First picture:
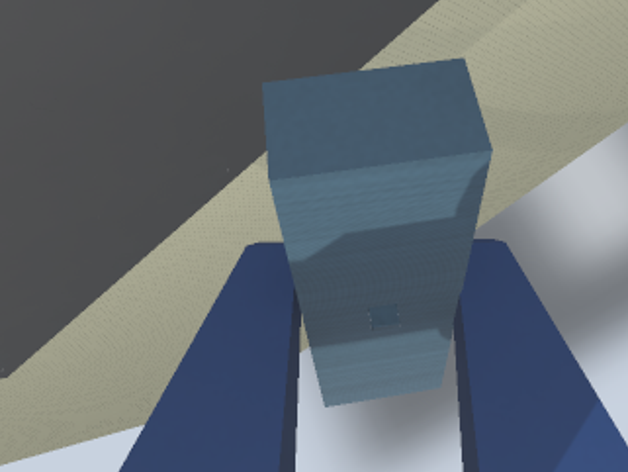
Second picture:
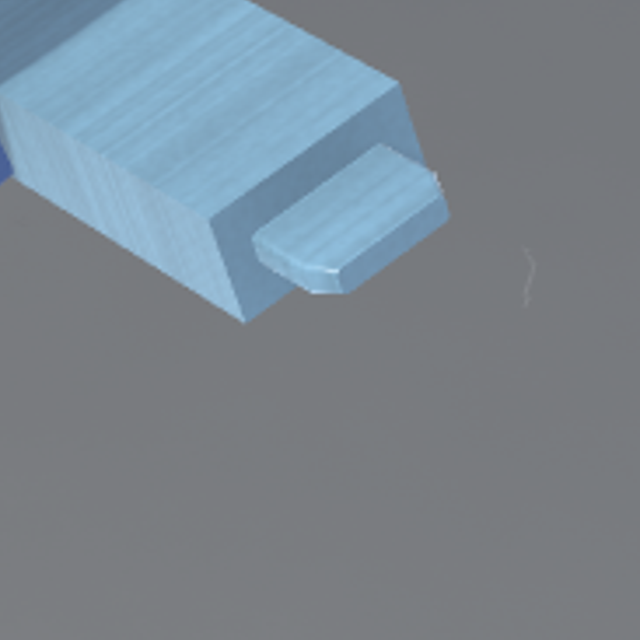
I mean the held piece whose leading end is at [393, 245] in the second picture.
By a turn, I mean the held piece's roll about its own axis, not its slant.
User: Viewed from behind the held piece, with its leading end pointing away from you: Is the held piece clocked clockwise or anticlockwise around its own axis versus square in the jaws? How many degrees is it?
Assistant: Anticlockwise, 8 degrees
